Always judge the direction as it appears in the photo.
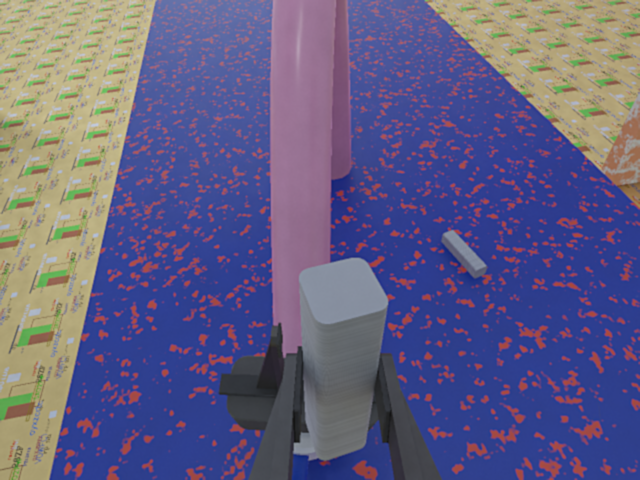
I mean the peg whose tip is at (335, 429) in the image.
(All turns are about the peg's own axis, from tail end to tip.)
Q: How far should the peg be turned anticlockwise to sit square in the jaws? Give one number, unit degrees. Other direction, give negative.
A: -18
